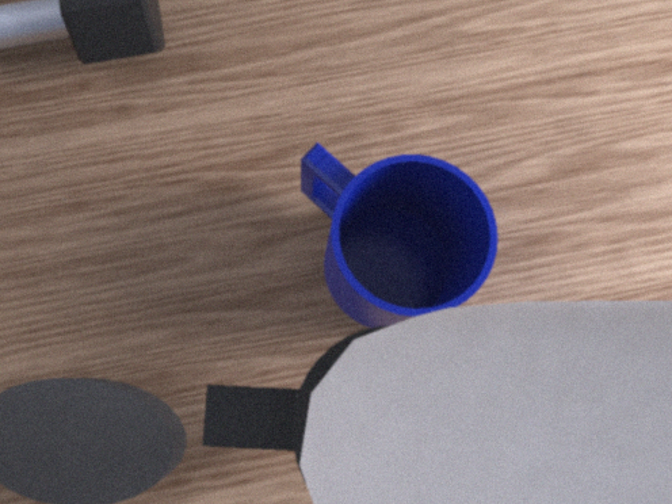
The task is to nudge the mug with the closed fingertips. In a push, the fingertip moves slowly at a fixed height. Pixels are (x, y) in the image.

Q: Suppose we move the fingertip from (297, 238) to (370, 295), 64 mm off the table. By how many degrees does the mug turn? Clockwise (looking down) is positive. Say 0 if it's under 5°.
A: -31

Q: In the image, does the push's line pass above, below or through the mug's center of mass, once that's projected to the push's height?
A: Below it

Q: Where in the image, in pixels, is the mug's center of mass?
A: (388, 246)

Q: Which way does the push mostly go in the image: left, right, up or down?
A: right
